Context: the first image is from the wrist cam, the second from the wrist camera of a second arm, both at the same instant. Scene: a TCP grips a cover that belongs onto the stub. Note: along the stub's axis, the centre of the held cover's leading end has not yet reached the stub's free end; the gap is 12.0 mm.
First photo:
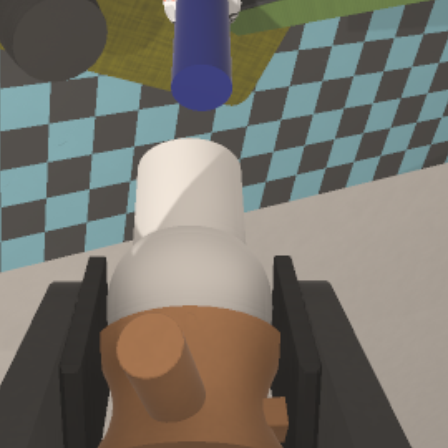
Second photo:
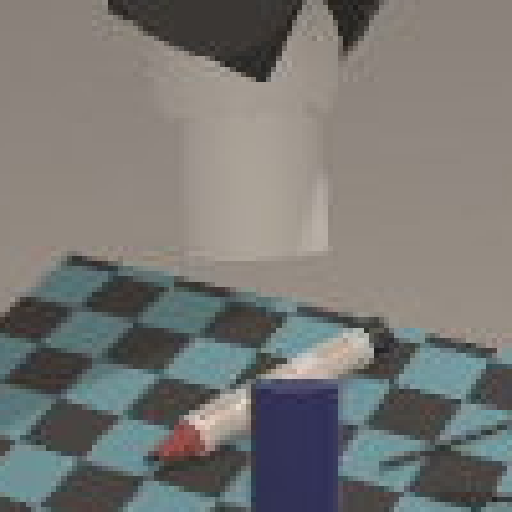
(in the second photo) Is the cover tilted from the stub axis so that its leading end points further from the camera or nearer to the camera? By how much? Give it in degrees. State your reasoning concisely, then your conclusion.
If it were straight, the cover would be seen about 87° from end-on
It's seen about 87° from end-on
Its tail end leans 87 - 87 = 0°
Answer: 0°
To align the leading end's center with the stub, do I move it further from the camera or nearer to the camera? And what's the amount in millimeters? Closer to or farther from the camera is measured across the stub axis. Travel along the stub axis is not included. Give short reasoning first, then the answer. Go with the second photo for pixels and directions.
The second photo: leading end at [257, 258], stub at [294, 384]
The first photo: leading end at [189, 170], stub at [201, 88]
Let g be the gap along the axis, d the offset away from the second photo's camera, and s the offset to the right in the second photo
s ≈ -3.6 mm
In the second photo it looks 12.2 mm out along the axis: 0.99 g + 0.14 d = 12.2
In the first photo it looks -1.6 mm across the axis (right is positive): -0.95 d - 0.3 s = -1.6
Solving: g = 11.9 mm, d = 2.8 mm
Answer: Nearer, 2.8 mm
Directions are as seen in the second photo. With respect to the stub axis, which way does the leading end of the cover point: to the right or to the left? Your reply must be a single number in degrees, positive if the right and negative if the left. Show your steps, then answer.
Leading end at [257, 258]
10 mm back along its center line: [250, 155]
If it were straight, that would be at [257, 155]
The difference has a component of 6.9 px to the left
At about 10.38 px/mm, that's 6.9 / 10.38 = 0.7 mm
Its tail end leans asin(0.7 / 10) = 4° that way, so its leading end points to the right
Answer: 4
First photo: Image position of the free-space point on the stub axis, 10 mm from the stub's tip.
[201, 138]
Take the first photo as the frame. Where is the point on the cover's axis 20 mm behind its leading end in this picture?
[189, 308]
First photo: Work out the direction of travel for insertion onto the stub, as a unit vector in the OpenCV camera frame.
[0.02, -0.66, 0.75]
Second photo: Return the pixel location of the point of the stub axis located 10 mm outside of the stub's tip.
[294, 280]
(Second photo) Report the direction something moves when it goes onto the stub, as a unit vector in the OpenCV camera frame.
[0.00, 0.99, 0.16]
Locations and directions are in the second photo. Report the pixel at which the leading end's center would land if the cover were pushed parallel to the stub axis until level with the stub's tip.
[258, 380]
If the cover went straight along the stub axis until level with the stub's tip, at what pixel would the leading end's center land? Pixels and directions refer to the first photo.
[190, 110]
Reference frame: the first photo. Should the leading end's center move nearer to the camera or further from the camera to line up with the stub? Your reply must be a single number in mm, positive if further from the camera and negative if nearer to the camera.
-4.2
